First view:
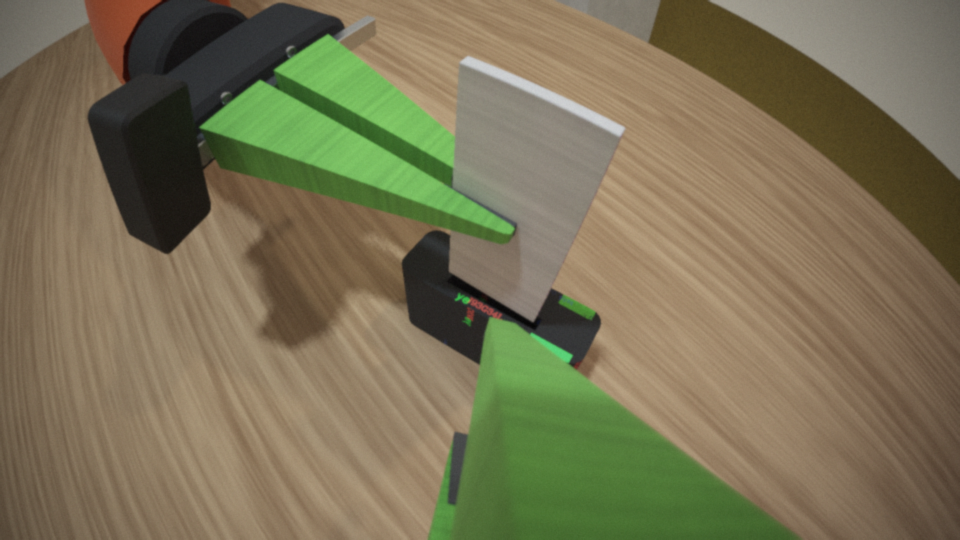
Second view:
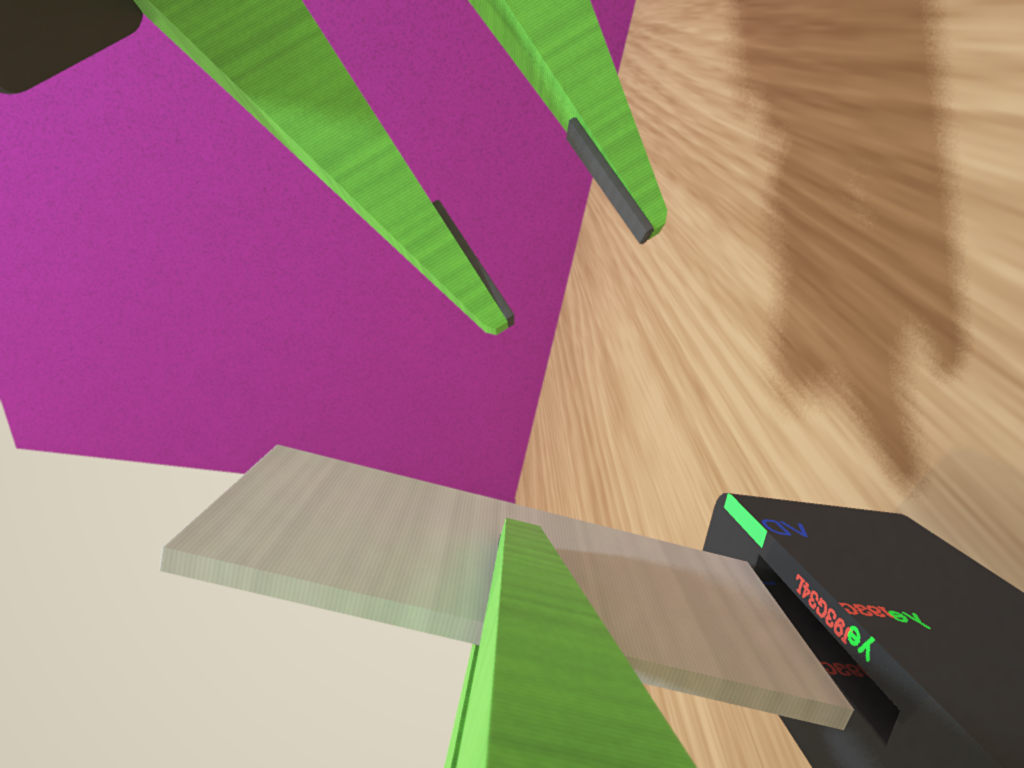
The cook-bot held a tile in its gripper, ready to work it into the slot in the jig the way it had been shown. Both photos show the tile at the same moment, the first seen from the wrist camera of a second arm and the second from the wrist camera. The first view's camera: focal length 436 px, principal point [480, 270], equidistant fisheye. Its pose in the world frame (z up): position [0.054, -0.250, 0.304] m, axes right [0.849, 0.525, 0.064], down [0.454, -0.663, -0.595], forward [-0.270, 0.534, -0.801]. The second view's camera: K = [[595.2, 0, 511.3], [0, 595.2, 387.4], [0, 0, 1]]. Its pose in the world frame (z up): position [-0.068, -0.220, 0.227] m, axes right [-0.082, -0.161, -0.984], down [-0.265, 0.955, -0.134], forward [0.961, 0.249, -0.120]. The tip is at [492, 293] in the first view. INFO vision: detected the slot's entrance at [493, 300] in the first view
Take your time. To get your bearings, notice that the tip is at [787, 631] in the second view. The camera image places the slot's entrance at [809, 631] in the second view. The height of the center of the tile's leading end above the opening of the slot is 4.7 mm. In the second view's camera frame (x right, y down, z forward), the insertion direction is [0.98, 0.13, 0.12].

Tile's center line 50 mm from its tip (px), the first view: [510, 219]
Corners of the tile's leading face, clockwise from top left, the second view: [748, 562], [855, 709], [844, 730], [741, 577]
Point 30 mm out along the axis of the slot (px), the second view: [647, 616]
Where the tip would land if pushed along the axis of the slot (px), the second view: [812, 633]
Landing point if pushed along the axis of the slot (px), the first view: [491, 299]

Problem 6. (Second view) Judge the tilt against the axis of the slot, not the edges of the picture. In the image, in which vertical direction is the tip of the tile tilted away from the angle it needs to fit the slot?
Down

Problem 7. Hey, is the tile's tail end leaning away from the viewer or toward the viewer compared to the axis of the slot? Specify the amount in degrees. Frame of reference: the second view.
Away, 1 deg

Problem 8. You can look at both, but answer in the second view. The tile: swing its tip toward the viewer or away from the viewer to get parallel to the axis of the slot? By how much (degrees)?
Away, 1 deg

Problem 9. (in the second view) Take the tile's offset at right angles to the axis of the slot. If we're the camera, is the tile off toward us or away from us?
toward us

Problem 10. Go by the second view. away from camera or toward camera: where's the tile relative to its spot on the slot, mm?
toward camera, 0.7 mm

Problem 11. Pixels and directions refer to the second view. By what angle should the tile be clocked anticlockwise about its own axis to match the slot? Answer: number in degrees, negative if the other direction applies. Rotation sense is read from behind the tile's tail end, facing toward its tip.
0

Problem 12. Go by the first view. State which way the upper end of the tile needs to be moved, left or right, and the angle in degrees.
Left, 2 degrees

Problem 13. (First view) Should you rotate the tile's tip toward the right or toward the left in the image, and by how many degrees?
Toward the right, 2°

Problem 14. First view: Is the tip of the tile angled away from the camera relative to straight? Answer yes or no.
yes
